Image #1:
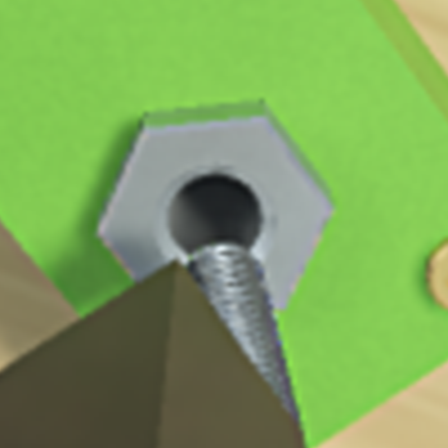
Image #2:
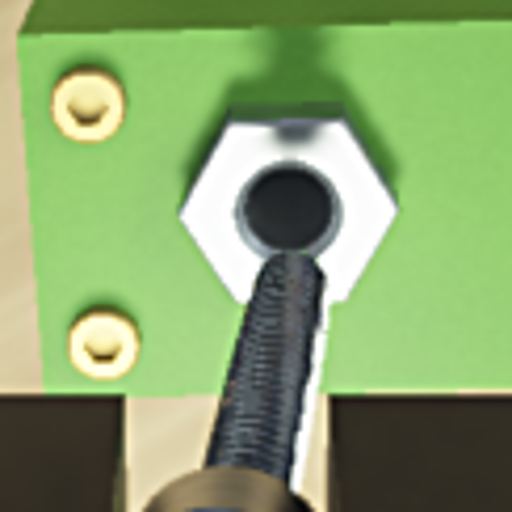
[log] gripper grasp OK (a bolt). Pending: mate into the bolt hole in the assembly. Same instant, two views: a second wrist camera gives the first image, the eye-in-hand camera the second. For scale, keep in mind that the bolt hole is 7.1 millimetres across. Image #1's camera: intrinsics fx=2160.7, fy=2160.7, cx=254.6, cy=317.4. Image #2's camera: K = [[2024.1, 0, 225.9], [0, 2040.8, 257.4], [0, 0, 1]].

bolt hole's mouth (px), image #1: (215, 223)
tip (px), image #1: (222, 281)
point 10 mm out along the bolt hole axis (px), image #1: (216, 271)
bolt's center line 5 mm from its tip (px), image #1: (228, 312)
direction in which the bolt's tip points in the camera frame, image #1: [-0.10, -0.43, 0.90]
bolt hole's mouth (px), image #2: (288, 213)
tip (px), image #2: (292, 285)
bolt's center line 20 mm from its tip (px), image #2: (264, 411)
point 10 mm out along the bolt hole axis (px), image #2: (288, 260)
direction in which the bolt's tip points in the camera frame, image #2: [0.12, -0.39, 0.92]
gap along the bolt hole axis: 13.4 mm
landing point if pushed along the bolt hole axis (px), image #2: (291, 221)
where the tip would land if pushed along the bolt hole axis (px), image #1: (220, 216)

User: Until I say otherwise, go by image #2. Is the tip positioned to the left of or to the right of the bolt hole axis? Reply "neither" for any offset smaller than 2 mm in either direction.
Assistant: neither

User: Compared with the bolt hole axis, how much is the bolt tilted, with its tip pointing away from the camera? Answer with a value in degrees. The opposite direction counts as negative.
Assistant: -1

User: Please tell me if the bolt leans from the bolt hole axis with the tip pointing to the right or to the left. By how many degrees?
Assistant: 5 degrees right

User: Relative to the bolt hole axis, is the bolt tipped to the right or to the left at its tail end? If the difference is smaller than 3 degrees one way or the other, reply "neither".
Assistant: left
